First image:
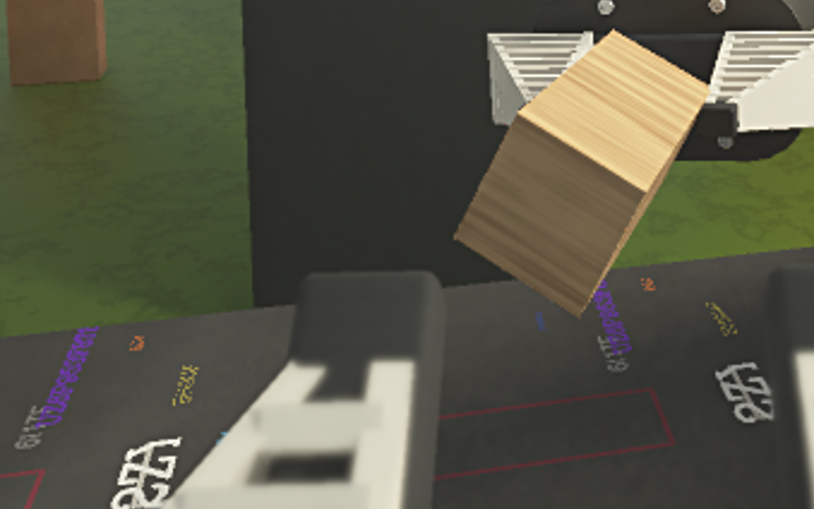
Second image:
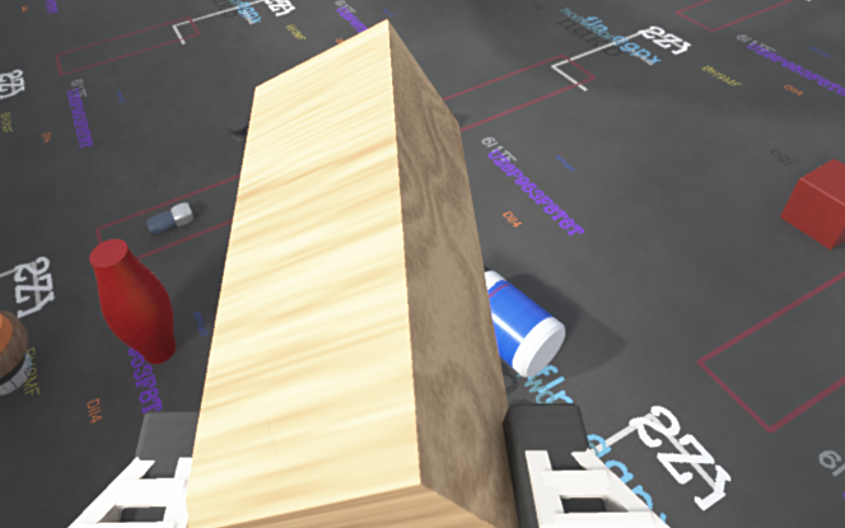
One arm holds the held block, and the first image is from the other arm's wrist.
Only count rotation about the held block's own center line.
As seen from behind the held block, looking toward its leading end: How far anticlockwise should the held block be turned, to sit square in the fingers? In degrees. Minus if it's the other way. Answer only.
-31

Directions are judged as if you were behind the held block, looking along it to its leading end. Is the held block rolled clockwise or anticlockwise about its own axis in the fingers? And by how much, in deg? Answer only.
Anticlockwise, 31 degrees

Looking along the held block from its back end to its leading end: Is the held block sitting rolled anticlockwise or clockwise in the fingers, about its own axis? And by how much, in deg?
Anticlockwise, 31 degrees

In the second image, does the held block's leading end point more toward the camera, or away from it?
Away

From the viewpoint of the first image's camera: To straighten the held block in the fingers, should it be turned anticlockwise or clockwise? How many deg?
Anticlockwise, 31 degrees
